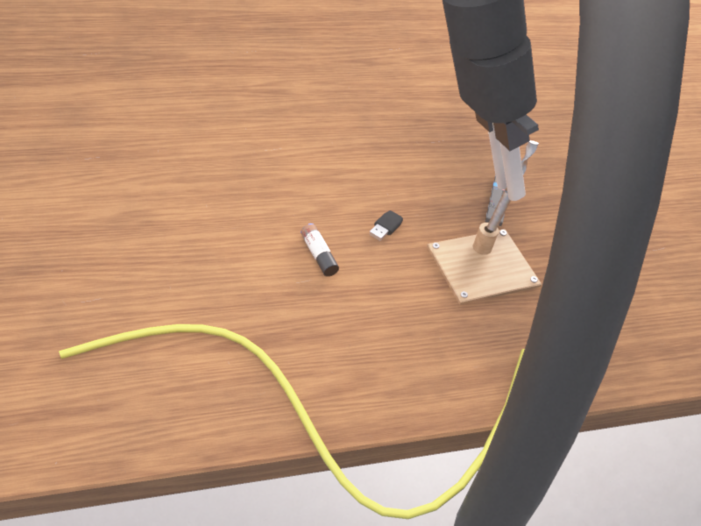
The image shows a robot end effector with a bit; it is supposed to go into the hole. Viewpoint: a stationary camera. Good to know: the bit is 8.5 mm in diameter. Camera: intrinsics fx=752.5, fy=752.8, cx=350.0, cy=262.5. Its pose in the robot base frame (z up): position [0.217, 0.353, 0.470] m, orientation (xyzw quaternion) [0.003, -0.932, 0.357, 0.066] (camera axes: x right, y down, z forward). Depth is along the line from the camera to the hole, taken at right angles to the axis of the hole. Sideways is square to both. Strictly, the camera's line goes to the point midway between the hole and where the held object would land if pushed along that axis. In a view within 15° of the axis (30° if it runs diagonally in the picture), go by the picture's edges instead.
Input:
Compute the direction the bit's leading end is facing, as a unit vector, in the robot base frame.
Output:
[0.20, 0.24, -0.95]
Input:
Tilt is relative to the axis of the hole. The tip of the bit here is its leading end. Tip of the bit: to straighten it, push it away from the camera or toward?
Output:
Away
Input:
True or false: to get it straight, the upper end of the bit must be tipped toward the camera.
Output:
True
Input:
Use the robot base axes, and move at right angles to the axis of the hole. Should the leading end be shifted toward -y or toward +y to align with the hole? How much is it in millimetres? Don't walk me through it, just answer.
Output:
-y, 1 mm
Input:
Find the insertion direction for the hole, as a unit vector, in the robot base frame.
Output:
[0.00, 0.00, -1.00]
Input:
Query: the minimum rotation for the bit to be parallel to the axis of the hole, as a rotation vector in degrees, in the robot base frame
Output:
[-14, 12, 0]
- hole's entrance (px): (489, 229)
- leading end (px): (491, 229)
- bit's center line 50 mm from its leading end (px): (515, 178)
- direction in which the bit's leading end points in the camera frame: [-0.31, 0.80, 0.51]
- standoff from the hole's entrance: 1 mm
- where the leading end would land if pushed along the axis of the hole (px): (490, 230)
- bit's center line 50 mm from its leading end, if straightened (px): (507, 185)
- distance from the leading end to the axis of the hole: 2 mm
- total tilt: 19°
